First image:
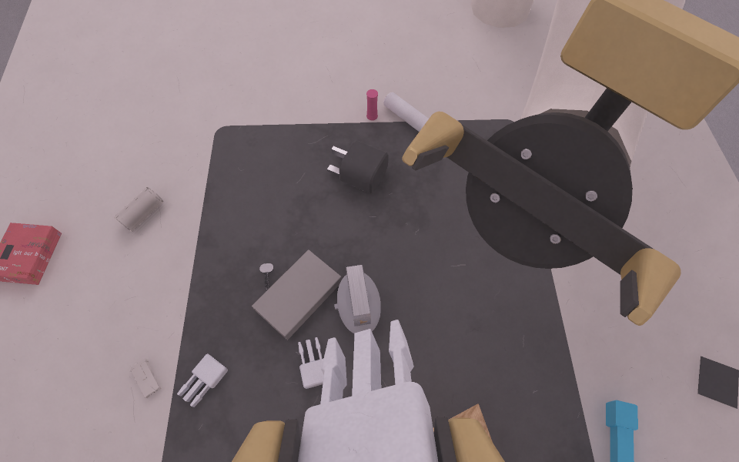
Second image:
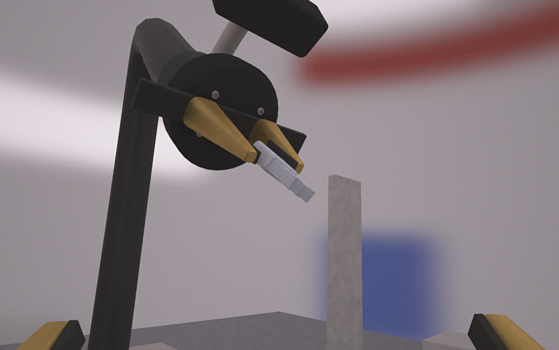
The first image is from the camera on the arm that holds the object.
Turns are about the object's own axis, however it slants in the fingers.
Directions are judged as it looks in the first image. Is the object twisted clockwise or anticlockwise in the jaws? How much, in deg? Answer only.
Anticlockwise, 19.0°
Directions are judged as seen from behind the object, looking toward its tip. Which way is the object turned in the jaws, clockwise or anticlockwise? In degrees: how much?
Anticlockwise, 19.0°
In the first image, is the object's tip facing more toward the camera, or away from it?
Away
